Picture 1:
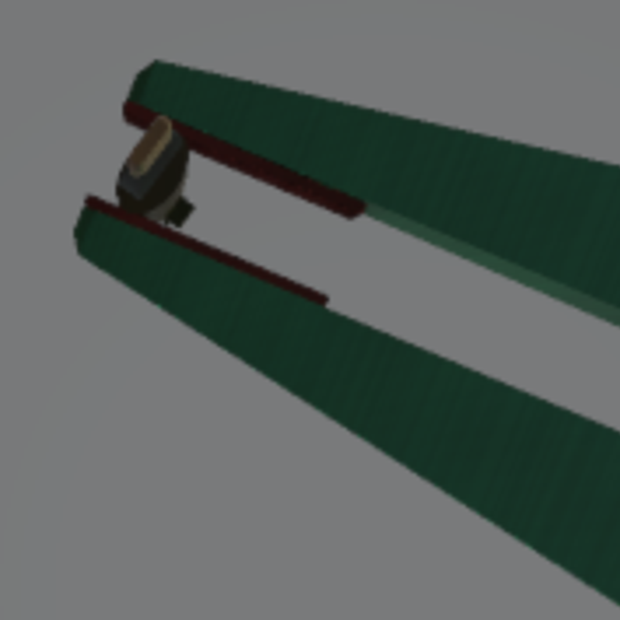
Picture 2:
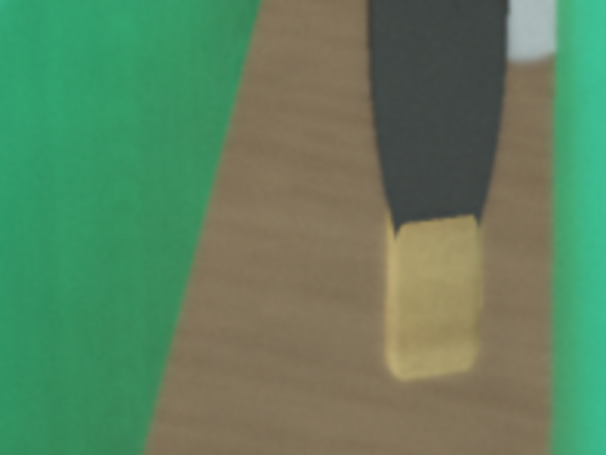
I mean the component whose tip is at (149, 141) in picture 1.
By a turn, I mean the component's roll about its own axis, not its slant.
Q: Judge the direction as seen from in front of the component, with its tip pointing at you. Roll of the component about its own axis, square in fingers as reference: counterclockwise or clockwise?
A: Clockwise
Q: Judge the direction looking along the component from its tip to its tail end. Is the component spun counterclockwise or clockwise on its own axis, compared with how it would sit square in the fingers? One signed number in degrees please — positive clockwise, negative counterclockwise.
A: 14.6
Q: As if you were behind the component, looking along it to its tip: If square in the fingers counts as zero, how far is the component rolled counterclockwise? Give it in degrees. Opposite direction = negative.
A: 14.6
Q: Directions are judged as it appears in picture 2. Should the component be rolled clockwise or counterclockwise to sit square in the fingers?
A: Clockwise
